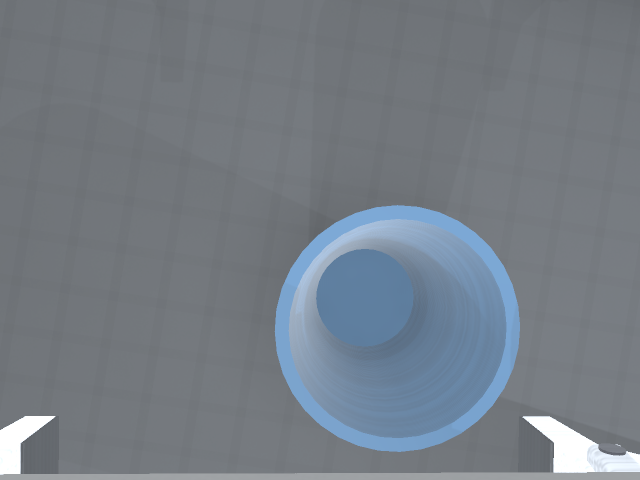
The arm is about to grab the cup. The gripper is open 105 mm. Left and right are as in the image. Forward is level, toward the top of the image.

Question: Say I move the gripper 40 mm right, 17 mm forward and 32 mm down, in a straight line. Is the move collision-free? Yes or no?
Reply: Yes

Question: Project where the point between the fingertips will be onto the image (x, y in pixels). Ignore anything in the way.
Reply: (431, 347)

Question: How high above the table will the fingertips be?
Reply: 53 mm

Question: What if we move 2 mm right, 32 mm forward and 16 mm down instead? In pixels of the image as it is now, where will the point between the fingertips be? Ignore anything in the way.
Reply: (300, 304)

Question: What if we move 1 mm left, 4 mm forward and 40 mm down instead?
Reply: (289, 383)

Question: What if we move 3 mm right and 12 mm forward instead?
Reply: (305, 399)

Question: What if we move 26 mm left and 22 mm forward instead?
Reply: (177, 354)

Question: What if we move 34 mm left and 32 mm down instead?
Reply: (171, 408)

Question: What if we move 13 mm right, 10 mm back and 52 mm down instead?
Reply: (334, 418)
